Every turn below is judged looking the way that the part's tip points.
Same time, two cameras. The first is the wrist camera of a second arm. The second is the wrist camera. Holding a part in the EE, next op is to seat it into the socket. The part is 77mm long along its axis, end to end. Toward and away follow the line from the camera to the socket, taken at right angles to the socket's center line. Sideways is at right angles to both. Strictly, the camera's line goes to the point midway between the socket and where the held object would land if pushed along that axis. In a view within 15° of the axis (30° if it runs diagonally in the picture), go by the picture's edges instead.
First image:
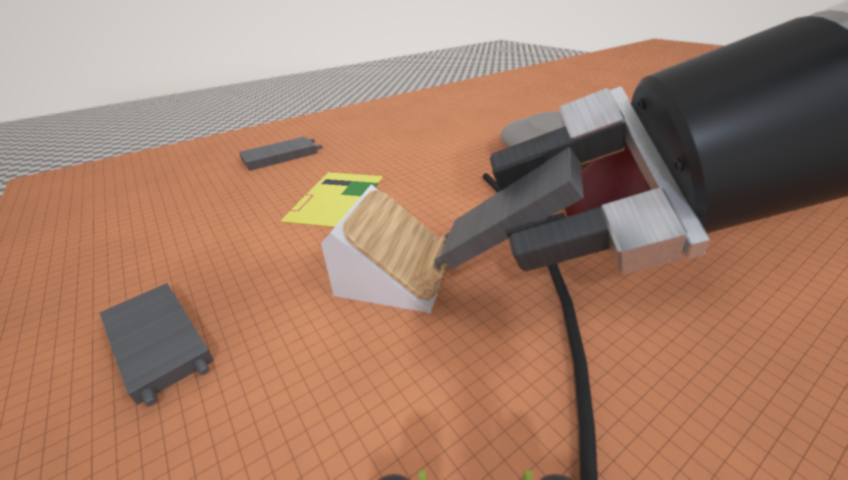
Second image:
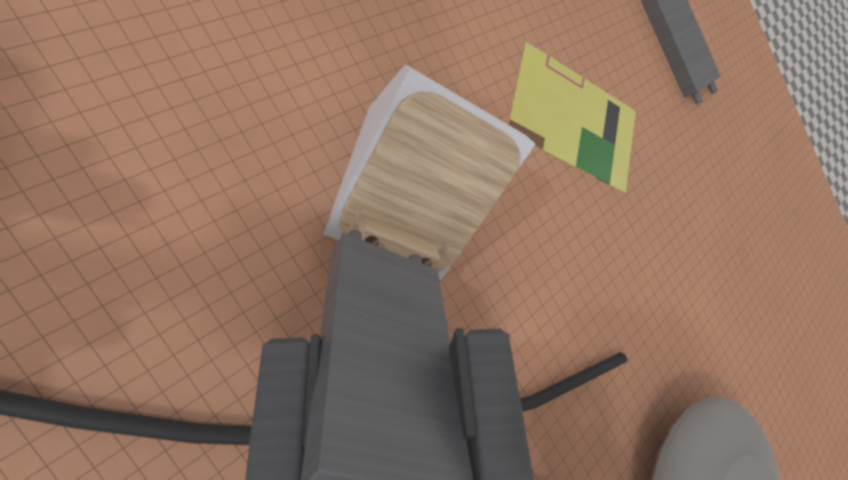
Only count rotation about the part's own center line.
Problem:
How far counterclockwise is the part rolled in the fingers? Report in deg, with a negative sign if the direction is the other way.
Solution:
-29

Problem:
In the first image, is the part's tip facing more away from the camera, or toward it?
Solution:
Away
